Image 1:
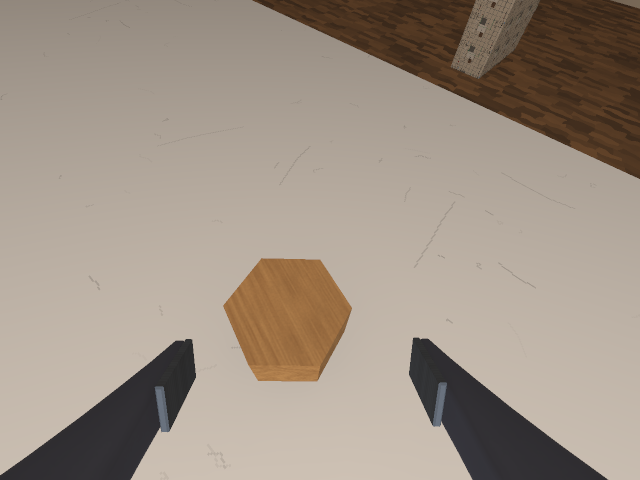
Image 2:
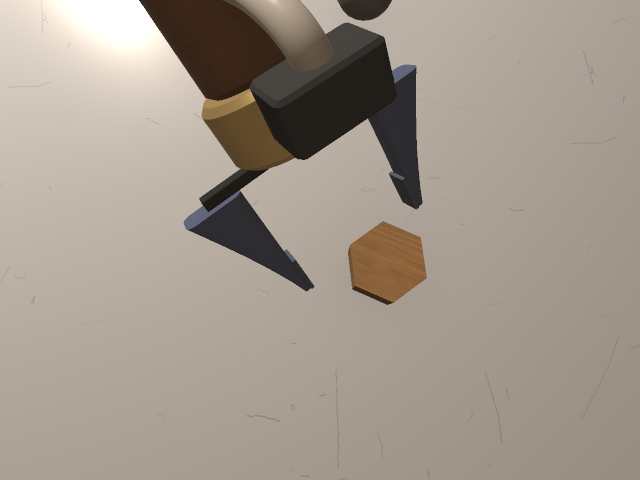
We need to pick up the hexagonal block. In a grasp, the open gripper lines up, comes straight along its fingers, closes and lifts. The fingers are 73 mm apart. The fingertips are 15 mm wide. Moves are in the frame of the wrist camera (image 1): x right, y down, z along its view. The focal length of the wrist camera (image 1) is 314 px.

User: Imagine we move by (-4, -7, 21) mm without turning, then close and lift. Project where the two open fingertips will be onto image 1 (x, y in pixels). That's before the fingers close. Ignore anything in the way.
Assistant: (205, 321) and (386, 321)

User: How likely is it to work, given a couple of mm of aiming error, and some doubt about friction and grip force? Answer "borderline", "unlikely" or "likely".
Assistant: likely

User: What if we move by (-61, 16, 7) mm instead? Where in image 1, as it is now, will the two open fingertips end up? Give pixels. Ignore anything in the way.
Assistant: (30, 396) and (238, 393)

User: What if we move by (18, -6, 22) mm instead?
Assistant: (261, 321) and (439, 321)

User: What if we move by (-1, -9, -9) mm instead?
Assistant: (178, 339) and (413, 338)

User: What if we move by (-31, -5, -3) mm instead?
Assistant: (95, 346) and (320, 344)

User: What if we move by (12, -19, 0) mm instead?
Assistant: (232, 301) and (446, 301)

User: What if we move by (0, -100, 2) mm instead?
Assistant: (196, 60) and (408, 67)
